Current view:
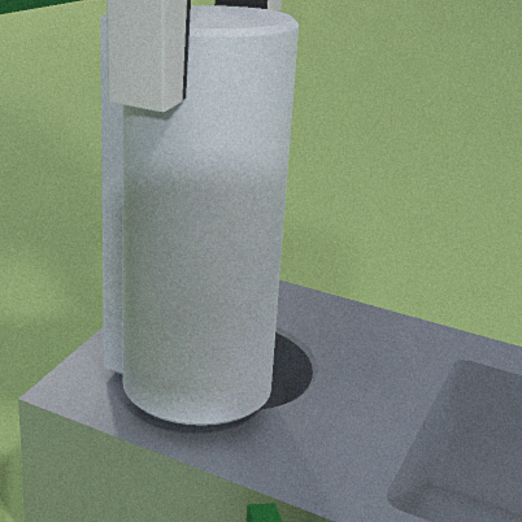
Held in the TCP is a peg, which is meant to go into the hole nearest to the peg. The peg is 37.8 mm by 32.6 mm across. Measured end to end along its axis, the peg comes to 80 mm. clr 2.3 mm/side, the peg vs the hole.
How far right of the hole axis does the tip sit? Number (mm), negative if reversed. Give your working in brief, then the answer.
Tip at (196, 388), hole at (233, 360)
Gap along the axis ≈ 1.6 mm
Pushed straight in, it lands at (196, 394)
Its miss has a component of 34.6 px left
Scale that way ≈ 4.39 px/mm
Offset = 34.6 / 4.39 = 7.9 mm
So: -7.9
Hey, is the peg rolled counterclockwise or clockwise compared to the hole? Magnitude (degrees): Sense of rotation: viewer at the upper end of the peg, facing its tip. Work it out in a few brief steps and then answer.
Across its tip, its midline runs from (127, 368) to (271, 409)
Matched to the hole, that would run from (127, 368) to (270, 409)
So it's rolled about 0°
So: 0 degrees
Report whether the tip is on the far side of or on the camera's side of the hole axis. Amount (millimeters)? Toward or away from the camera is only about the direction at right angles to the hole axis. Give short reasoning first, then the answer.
Tip at (196, 388), hole at (233, 360)
Gap along the axis ≈ 1.6 mm
Pushed straight in, it lands at (196, 394)
Its miss has a component of 37.0 px towards the camera
Scale that way ≈ 2.49 px/mm
Offset = 37.0 / 2.49 = 14.9 mm
So: Camera's side, 14.9 mm
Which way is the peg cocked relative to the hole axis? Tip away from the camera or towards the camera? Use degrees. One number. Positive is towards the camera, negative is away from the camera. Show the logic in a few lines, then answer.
If it were straight, the peg would be seen about 55° from end-on
It's seen about 60° from end-on
Its upper end leans 60 - 55 = 5° away from the camera, so its tip points towards the camera
So: 5
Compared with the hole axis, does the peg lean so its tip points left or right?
Right
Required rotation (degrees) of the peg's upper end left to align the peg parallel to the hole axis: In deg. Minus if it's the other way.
-2
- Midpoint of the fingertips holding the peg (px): (200, 71)
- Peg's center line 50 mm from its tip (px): (204, 170)
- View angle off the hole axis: 56 degrees
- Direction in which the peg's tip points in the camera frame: [0.00, 0.91, 0.42]
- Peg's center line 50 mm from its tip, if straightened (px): (210, 178)
